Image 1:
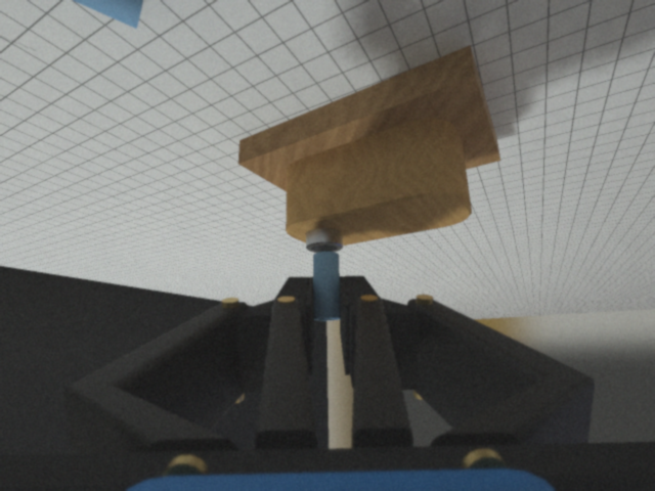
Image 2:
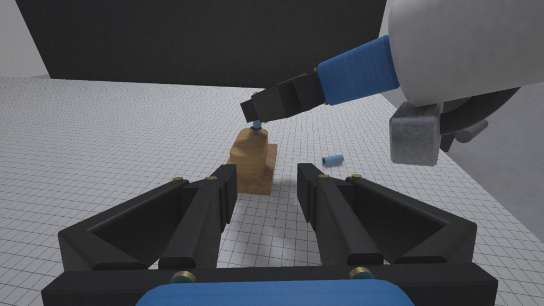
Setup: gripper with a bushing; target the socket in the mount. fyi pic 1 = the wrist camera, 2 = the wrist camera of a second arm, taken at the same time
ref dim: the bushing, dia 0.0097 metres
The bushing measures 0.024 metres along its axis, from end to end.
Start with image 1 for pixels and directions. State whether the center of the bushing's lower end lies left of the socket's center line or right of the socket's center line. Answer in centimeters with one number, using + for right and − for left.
0.05
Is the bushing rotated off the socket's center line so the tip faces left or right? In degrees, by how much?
0°
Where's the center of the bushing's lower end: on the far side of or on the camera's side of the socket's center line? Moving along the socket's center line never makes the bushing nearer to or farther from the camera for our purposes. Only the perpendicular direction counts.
camera's side
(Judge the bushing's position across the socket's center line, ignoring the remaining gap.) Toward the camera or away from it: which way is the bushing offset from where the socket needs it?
Toward
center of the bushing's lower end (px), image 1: x=326, y=255
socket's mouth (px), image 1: x=324, y=248
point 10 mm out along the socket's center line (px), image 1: x=324, y=274
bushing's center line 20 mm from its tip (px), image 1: x=326, y=308
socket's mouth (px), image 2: x=255, y=127
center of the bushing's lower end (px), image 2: x=257, y=125
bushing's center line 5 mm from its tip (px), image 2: x=257, y=121
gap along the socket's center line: 0.34 cm
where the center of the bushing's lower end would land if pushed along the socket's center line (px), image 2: x=257, y=128
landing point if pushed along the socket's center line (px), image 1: x=325, y=246
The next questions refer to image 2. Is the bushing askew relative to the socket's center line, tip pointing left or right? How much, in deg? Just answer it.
0°
